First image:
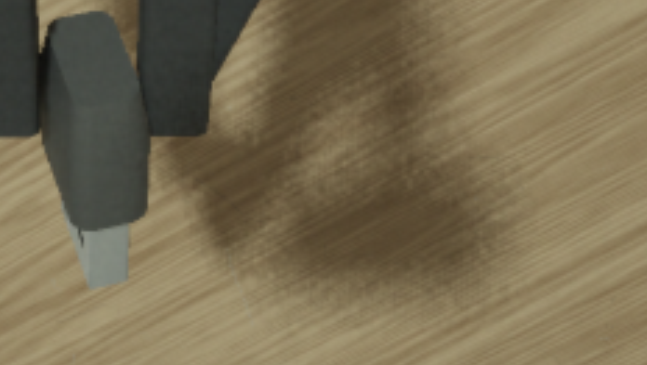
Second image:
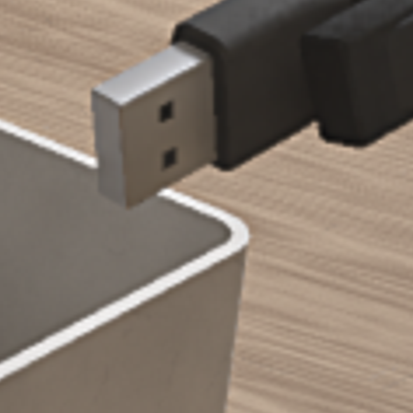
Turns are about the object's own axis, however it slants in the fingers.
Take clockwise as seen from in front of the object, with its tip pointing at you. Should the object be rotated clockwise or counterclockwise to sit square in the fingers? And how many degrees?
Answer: counterclockwise, 15°

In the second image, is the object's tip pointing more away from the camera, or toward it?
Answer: toward

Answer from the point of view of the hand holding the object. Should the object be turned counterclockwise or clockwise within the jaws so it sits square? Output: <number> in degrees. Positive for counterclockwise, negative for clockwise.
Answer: -15
